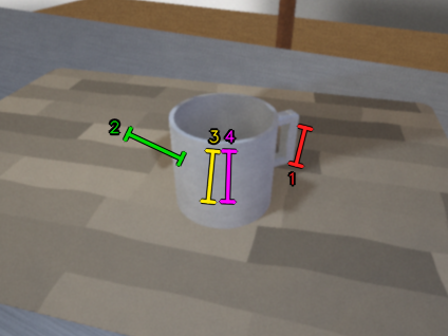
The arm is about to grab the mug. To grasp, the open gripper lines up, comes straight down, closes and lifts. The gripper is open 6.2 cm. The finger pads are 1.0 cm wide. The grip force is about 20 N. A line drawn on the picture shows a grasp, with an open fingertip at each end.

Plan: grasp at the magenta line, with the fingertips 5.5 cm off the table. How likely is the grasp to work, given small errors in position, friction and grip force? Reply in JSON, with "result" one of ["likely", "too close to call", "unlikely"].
{"result": "likely"}
